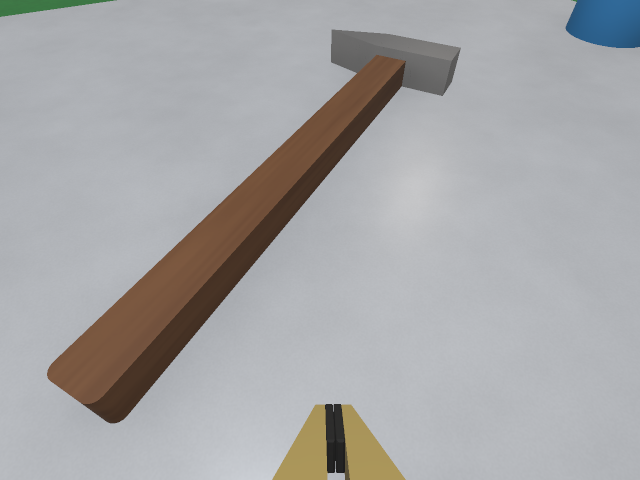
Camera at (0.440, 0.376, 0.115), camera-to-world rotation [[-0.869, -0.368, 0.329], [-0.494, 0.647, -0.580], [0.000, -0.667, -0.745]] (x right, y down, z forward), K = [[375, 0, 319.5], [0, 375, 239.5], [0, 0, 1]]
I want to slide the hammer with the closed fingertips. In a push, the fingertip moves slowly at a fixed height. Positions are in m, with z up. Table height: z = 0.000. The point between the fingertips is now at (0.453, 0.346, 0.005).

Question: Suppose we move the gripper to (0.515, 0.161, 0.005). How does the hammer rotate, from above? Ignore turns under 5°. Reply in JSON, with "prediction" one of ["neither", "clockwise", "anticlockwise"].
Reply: {"prediction": "clockwise"}

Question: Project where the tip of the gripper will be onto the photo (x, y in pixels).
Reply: (386, 88)

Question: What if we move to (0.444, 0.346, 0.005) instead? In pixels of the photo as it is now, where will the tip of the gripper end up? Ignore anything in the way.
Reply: (364, 434)
